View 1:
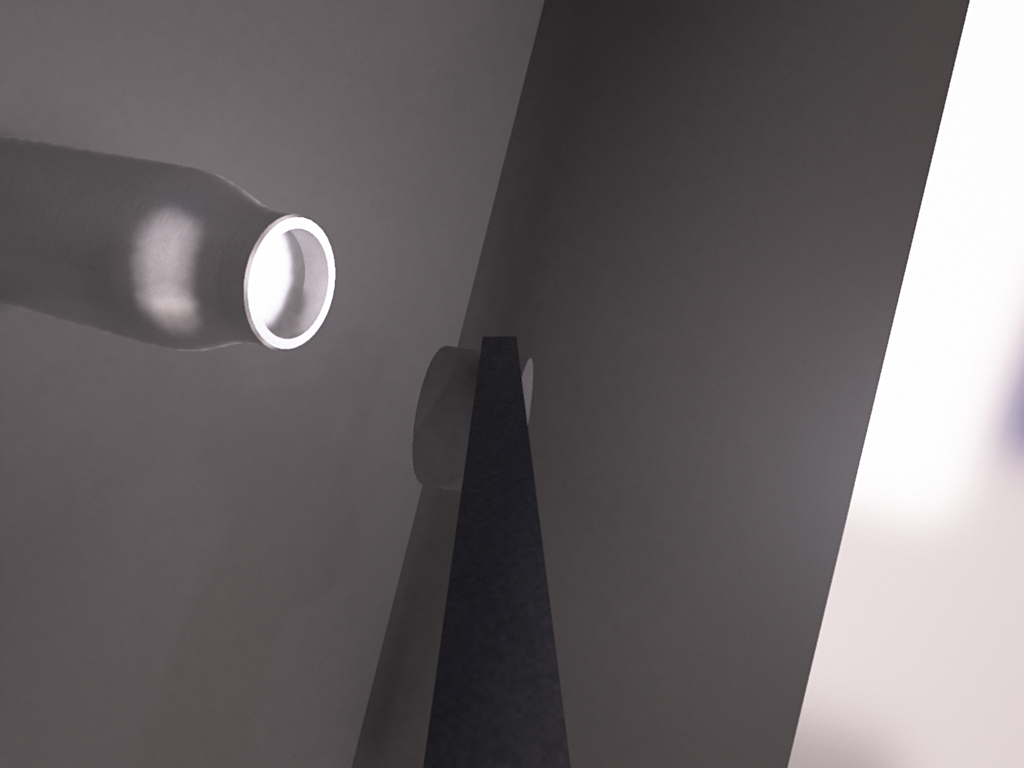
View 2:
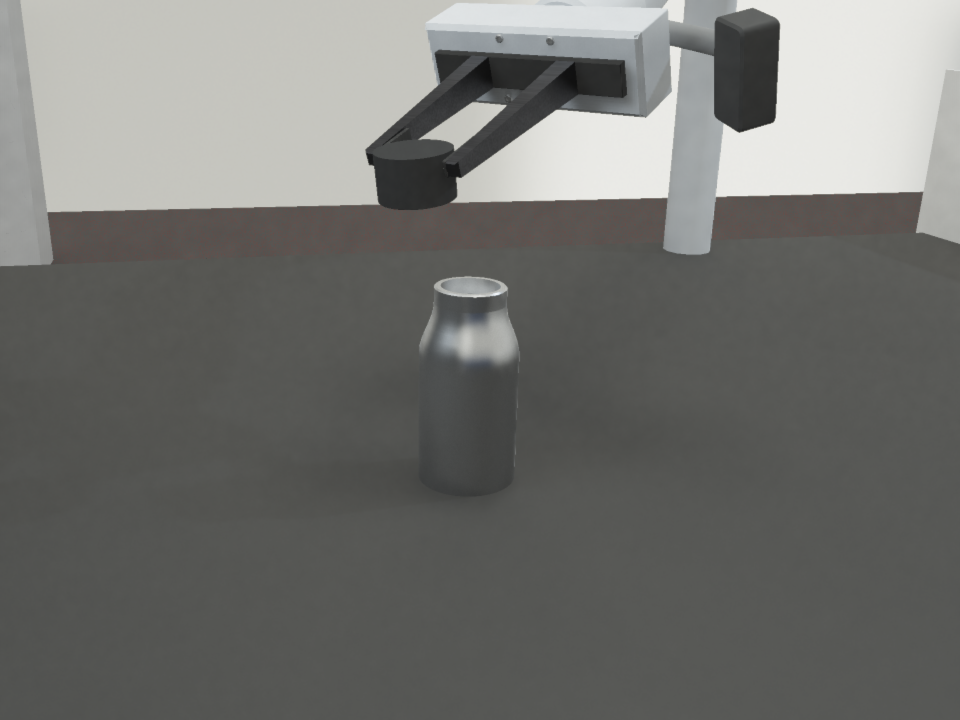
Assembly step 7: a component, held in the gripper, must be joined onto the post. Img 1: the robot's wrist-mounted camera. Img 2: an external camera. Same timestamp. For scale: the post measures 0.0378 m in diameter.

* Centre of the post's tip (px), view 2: (470, 285)
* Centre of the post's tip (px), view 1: (295, 284)
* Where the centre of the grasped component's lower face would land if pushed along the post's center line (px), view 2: (417, 274)
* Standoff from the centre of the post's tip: 40.8 mm
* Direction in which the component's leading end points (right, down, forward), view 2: [0.06, 0.89, 0.44]
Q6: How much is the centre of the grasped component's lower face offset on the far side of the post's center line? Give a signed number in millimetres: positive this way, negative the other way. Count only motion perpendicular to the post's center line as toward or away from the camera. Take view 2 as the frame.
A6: +20.3
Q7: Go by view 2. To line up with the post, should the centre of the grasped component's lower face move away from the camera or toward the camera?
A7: Toward
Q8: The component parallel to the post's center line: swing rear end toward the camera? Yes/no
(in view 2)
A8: No
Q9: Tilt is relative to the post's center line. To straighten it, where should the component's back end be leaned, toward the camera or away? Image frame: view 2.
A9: It should be leaned away from the camera.
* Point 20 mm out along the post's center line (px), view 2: (471, 247)
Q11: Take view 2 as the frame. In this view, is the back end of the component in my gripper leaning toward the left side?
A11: Yes
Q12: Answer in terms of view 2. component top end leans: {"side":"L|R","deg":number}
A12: {"side":"L","deg":5}
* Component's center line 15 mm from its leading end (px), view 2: (415, 169)
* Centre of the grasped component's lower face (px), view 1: (435, 414)
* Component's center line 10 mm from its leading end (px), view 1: (468, 420)
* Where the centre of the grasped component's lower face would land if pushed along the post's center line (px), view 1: (317, 382)
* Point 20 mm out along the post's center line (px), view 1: (358, 298)
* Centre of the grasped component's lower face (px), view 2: (417, 198)
